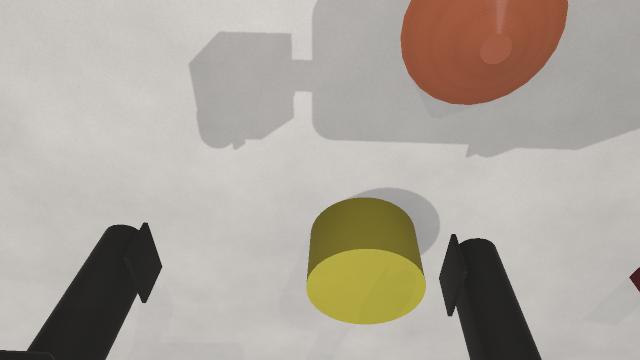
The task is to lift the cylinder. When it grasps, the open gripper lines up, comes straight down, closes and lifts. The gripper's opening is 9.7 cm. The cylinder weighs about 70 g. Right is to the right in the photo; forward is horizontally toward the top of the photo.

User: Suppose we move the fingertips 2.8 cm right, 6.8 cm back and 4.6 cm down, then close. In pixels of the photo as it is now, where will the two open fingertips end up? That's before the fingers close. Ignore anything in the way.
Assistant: (270, 273) and (456, 281)

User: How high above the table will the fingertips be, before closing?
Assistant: 1.2 cm

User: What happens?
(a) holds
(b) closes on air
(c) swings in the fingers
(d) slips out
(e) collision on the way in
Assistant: a
